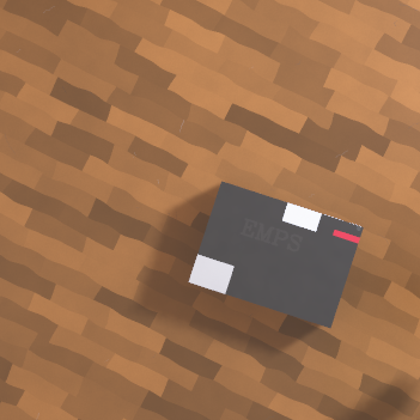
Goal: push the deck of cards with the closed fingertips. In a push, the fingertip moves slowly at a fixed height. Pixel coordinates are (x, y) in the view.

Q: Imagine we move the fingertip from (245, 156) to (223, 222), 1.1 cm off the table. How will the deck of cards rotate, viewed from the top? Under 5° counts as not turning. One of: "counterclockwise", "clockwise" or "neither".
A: counterclockwise
